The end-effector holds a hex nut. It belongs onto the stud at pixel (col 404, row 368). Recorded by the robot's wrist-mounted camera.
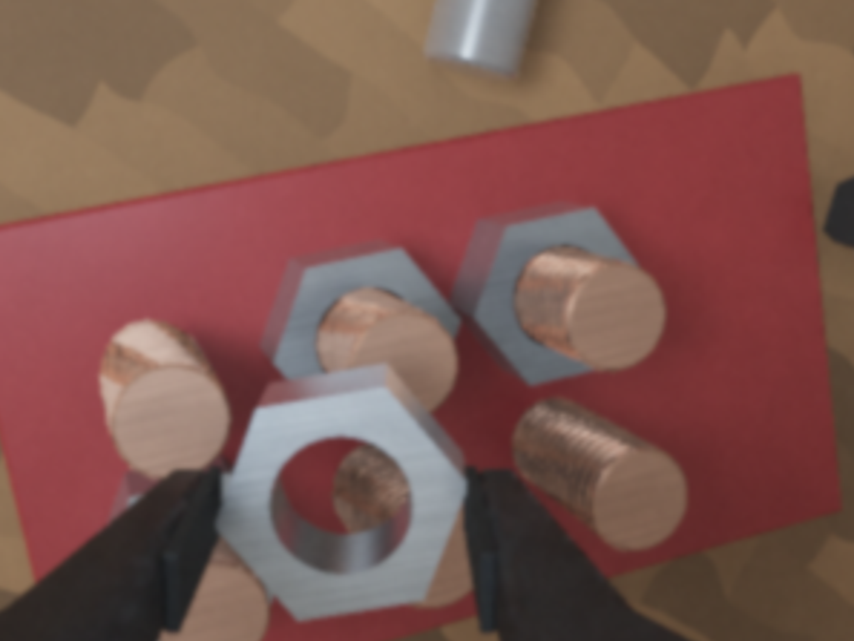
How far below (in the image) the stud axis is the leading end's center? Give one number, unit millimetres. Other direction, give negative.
12.8

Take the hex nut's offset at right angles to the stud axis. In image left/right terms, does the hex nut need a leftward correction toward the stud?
No

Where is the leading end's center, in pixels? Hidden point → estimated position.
(346, 471)

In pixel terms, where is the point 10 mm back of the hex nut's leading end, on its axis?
(343, 490)

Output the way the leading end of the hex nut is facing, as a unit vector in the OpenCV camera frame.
[0.00, -0.16, 0.99]

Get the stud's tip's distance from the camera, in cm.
20.7 cm

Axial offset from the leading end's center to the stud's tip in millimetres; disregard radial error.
14.2 mm

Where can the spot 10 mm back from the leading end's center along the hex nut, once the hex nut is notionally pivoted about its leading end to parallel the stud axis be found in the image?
(361, 490)

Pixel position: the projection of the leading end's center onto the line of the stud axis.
(429, 386)

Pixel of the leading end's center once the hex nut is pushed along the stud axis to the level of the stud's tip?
(326, 447)
